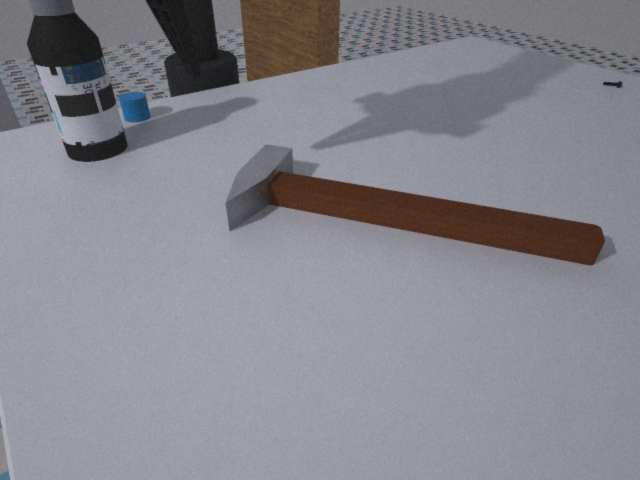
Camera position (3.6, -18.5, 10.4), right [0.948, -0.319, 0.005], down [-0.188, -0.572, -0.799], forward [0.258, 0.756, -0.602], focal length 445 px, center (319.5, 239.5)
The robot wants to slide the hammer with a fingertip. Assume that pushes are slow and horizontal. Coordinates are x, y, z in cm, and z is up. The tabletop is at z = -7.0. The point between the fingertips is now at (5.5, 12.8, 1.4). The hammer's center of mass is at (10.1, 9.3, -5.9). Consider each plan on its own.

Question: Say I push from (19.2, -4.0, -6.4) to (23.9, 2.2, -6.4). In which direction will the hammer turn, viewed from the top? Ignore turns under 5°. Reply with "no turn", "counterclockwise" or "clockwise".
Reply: counterclockwise

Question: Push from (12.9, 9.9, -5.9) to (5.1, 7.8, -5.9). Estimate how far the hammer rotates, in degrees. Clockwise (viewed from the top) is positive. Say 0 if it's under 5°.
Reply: 28

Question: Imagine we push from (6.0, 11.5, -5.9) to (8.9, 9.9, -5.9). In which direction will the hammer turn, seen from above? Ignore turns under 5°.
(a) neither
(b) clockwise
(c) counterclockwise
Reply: a
